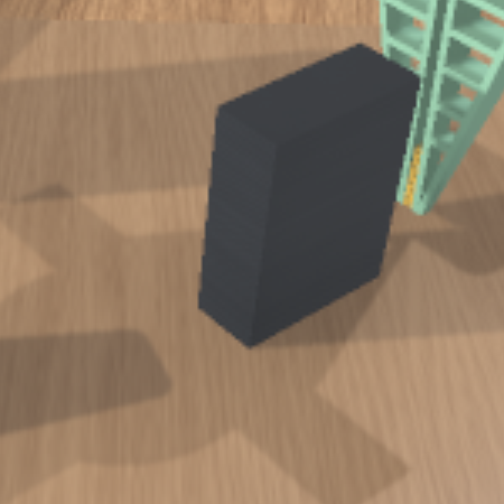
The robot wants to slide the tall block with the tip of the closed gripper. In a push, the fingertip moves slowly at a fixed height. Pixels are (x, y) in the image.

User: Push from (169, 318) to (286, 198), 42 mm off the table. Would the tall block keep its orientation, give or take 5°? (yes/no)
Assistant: yes
